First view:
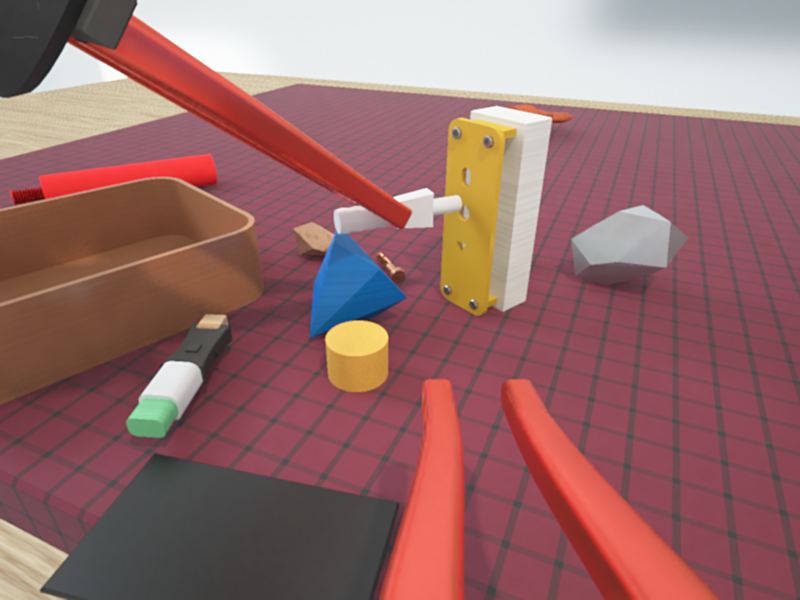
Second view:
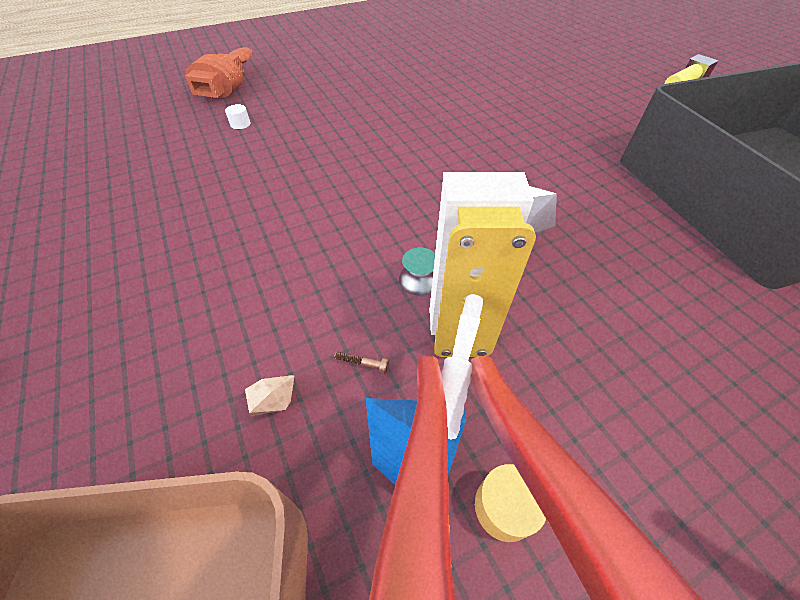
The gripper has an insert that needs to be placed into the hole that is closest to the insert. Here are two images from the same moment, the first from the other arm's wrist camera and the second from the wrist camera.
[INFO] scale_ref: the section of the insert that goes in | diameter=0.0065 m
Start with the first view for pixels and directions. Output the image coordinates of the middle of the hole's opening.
(463, 212)

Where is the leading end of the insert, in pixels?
(458, 203)

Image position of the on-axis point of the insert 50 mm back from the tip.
(343, 220)

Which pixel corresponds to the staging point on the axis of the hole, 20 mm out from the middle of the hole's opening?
(428, 224)

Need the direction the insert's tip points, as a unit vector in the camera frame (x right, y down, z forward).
[0.93, -0.20, 0.32]

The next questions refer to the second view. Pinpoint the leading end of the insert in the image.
(474, 299)

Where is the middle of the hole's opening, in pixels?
(470, 300)

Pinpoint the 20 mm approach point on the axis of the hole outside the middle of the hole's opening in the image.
(476, 343)

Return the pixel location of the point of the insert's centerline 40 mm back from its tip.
(451, 394)

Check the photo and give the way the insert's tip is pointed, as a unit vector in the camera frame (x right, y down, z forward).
[0.30, -0.77, 0.57]

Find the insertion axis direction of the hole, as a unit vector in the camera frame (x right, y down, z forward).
[0.00, -0.79, 0.61]

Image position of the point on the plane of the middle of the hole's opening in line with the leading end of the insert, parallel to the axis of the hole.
(473, 292)

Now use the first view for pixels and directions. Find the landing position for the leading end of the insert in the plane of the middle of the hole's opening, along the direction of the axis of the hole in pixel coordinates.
(464, 201)

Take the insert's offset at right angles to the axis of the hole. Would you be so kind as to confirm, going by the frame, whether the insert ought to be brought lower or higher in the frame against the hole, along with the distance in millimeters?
Lower, 4.5 mm

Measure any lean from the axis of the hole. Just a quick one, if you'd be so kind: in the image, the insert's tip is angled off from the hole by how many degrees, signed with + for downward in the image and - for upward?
+7°

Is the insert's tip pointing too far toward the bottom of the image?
Yes

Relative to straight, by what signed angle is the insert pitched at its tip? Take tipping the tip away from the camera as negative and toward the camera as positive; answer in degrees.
+16°

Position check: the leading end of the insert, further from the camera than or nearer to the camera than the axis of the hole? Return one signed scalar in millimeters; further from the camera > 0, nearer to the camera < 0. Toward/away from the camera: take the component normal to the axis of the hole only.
-2.8
